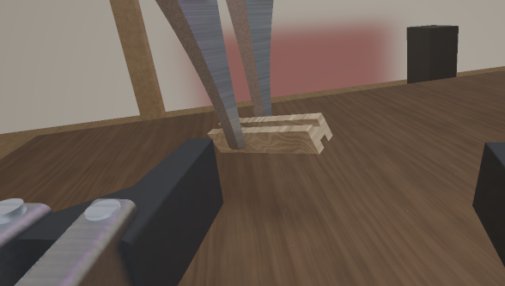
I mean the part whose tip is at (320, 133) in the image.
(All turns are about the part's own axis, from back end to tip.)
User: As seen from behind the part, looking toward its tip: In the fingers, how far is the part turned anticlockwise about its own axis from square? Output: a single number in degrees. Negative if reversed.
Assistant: -21
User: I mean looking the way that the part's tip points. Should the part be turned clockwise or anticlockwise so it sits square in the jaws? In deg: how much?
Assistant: 21° anticlockwise
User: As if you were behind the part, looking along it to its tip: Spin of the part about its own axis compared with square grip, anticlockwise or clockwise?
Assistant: clockwise
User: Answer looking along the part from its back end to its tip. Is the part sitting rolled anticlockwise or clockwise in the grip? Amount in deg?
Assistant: 21° clockwise
